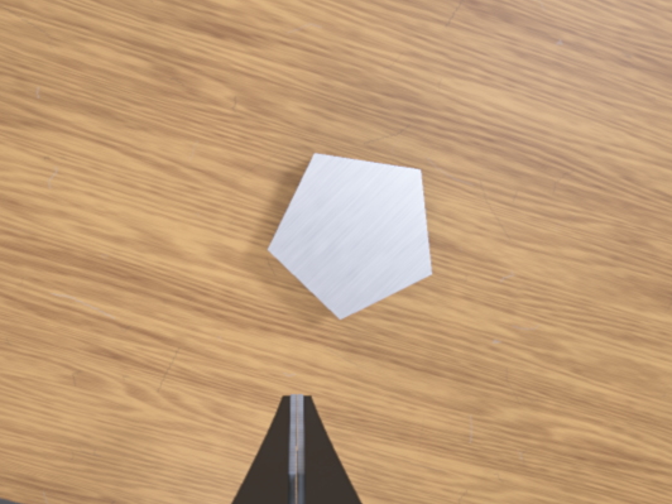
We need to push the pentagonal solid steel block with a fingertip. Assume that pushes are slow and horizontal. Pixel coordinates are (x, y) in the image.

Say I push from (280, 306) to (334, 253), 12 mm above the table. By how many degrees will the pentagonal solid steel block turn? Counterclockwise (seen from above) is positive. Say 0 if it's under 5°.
0
